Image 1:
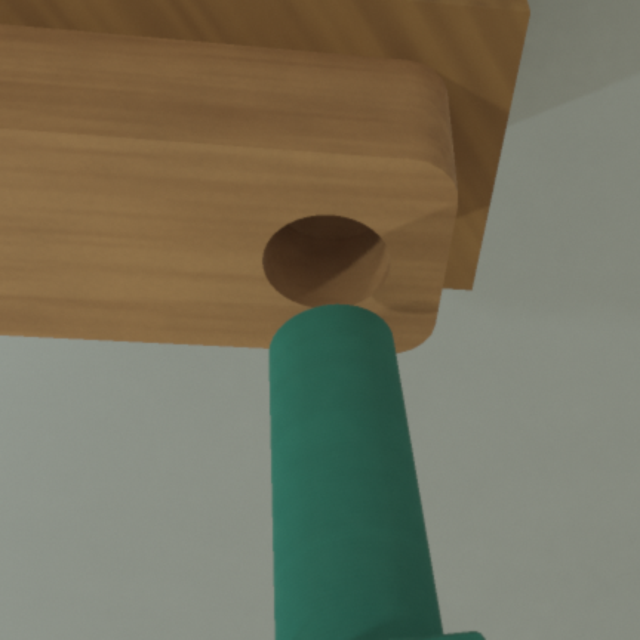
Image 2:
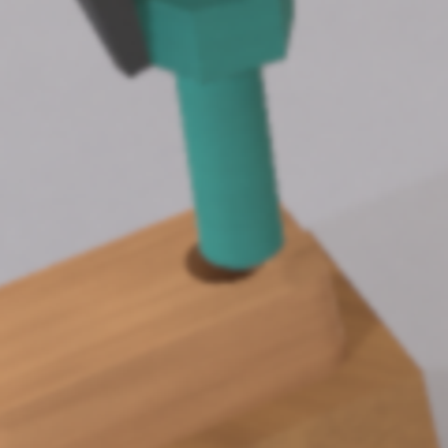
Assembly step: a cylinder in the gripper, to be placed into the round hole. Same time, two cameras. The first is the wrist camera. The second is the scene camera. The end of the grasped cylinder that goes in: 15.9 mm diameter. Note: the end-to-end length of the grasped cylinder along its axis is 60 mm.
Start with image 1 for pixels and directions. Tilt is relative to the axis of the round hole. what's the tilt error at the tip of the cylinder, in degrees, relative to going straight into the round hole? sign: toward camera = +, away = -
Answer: -2°

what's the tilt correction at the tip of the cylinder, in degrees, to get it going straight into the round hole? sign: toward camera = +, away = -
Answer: +2°

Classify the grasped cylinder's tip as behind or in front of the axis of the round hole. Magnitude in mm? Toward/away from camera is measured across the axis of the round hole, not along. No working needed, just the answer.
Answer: Behind, 7.6 mm

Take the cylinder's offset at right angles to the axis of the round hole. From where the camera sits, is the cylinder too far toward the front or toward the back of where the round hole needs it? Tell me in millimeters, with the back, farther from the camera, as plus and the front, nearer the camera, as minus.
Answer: +7.6 mm

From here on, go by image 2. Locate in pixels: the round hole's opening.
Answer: [227, 256]

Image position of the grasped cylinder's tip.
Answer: [243, 247]

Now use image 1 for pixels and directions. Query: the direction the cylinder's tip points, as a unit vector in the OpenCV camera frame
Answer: [-0.17, -0.54, 0.83]

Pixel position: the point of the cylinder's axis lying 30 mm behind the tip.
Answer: [352, 561]

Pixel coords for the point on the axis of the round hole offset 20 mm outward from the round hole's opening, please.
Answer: [318, 386]

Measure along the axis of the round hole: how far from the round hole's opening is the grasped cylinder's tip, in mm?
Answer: 6.8 mm

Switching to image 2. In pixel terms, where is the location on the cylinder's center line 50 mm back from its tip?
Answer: [210, 15]

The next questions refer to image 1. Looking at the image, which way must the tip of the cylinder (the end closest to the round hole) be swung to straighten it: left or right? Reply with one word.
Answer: right

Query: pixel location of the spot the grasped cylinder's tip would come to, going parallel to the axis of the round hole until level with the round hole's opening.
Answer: [333, 305]

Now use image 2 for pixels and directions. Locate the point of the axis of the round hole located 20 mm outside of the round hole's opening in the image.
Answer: [205, 174]

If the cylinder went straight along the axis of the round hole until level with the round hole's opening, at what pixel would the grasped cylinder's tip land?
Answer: [250, 274]

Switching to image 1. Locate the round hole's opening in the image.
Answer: [326, 263]

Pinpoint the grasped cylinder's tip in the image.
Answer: [331, 344]
